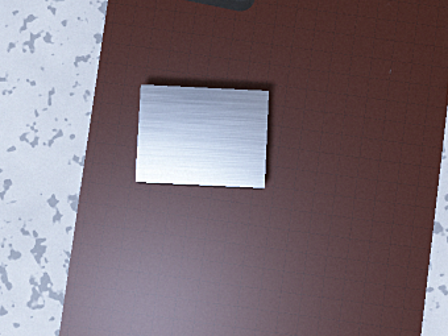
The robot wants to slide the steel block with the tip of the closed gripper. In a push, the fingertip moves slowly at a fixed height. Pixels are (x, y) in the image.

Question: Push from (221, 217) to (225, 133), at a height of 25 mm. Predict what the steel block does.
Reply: It slides, and turns counterclockwise by about 25° (seen from above).
